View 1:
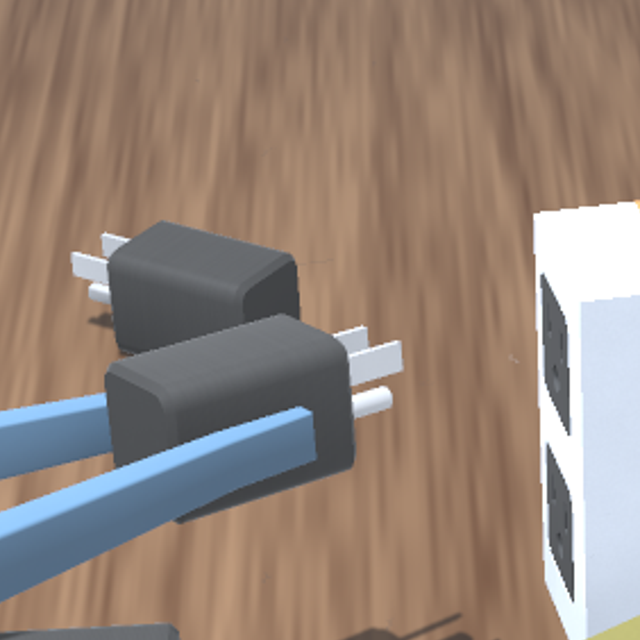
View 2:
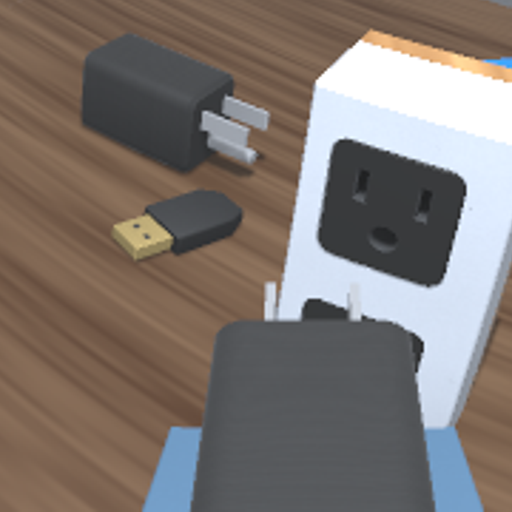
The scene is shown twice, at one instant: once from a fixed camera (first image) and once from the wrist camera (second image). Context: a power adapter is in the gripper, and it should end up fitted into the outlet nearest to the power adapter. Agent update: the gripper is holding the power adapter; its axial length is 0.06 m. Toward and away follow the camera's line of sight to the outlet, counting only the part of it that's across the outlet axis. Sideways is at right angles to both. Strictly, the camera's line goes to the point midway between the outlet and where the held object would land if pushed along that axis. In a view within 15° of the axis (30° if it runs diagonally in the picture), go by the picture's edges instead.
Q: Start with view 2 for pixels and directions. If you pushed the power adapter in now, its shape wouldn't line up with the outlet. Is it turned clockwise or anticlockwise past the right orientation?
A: It's turned anticlockwise past it.
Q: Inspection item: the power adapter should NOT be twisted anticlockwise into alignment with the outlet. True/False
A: True
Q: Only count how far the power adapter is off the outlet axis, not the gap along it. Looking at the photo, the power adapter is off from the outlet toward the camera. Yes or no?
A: Yes
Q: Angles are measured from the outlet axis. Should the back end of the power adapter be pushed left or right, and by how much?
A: Left, 22°
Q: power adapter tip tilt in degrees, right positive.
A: -22
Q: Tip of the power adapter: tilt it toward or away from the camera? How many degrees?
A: Toward, 12°
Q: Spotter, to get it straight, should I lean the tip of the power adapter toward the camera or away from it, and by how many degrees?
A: Toward the camera, 12°
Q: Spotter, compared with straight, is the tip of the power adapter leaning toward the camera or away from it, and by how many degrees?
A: Away from the camera, 12°
